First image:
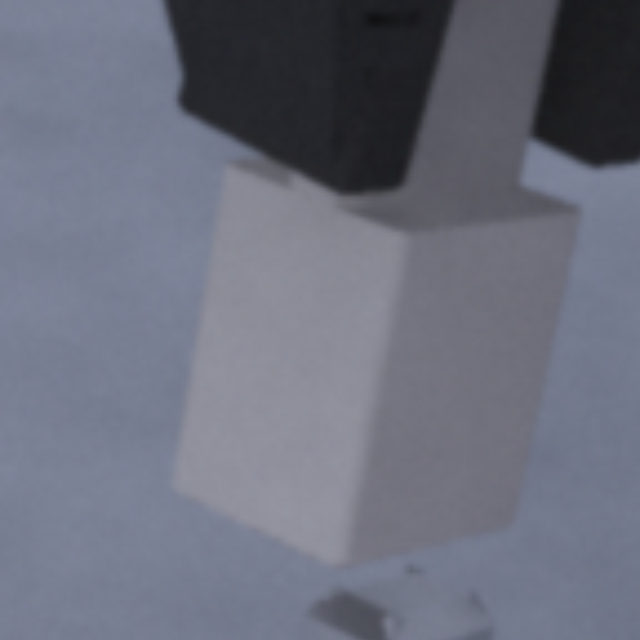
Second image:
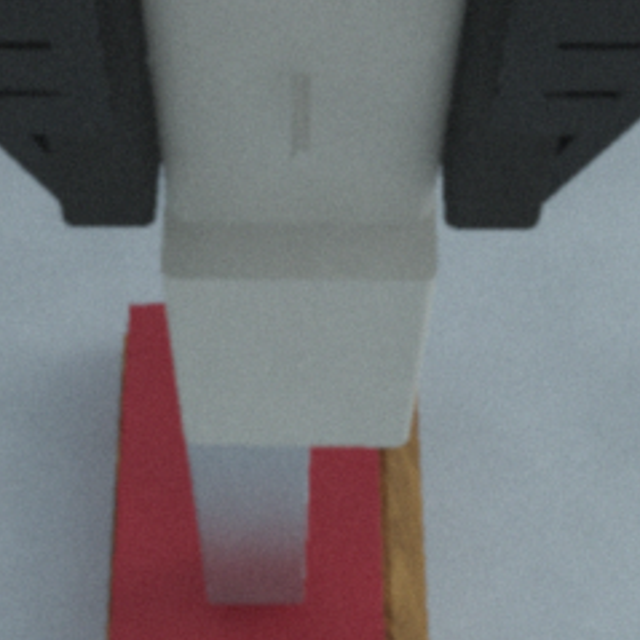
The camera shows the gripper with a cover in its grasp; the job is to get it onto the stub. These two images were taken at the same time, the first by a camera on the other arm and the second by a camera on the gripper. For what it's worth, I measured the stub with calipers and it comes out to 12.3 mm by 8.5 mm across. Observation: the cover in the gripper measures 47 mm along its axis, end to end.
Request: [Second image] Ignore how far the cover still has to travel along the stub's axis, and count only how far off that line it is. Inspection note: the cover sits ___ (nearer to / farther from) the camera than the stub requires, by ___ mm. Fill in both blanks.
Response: Nearer to, 3.4 mm
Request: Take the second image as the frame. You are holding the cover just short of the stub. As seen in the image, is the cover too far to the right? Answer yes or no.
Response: Yes
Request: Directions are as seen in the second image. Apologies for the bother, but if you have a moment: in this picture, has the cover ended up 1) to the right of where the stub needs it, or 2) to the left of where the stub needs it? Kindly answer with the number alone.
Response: 1
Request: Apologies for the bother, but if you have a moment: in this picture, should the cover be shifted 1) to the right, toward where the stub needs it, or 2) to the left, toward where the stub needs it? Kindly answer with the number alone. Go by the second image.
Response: 2
